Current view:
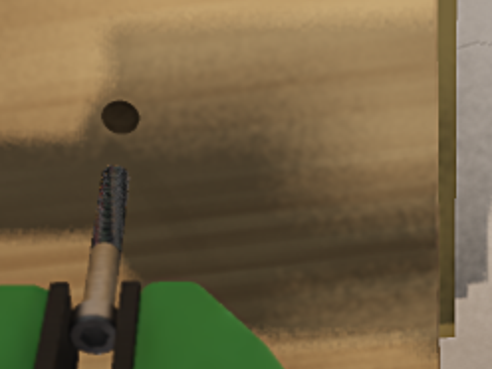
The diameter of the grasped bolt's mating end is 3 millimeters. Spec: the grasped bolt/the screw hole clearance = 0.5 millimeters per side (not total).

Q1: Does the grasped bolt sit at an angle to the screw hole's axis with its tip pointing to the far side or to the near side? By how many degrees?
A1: 0°
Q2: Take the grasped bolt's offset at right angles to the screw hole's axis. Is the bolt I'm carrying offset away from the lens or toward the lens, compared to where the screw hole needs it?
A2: It's offset away from the lens.
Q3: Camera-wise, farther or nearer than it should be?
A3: Farther
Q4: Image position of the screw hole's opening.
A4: (120, 117)
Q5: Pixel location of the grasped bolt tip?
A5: (115, 176)
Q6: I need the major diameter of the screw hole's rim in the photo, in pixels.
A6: 39
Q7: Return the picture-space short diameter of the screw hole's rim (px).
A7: 33
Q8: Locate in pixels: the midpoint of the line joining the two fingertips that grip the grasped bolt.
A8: (100, 317)
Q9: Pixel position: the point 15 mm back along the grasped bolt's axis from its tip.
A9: (104, 263)
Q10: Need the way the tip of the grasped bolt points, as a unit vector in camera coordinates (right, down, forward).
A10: [-0.02, -0.66, 0.75]
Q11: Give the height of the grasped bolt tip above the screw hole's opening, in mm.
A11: 6.5
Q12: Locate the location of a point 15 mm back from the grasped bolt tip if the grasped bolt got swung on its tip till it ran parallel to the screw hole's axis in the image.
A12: (103, 263)
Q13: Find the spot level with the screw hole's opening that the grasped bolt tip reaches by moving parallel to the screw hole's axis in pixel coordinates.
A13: (120, 143)
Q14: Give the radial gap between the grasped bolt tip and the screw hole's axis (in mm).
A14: 3.2
